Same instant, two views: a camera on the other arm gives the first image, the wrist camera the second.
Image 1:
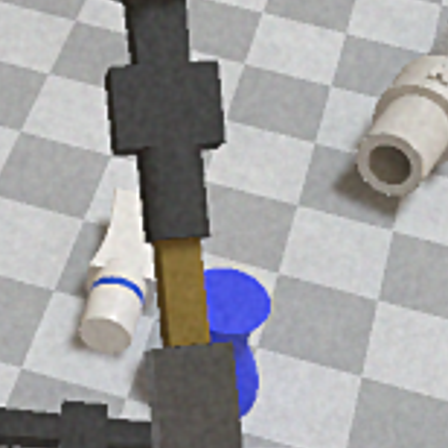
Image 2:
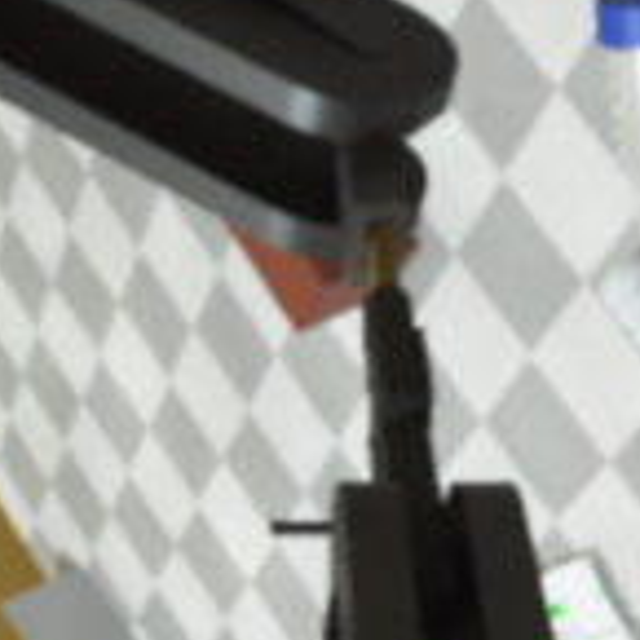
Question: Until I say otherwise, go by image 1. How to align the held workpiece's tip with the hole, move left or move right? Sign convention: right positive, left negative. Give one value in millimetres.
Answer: 0.0
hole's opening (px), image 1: (187, 346)
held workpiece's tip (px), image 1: (187, 345)
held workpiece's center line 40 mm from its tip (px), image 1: (155, 18)
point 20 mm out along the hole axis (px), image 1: (171, 183)
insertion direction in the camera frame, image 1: [0.10, 1.00, 0.01]
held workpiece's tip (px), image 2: (377, 247)
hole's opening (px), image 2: (377, 246)
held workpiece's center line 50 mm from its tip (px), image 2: (419, 574)
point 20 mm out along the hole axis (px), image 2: (391, 360)
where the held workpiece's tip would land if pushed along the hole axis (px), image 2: (377, 246)
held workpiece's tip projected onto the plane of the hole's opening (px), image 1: (187, 346)
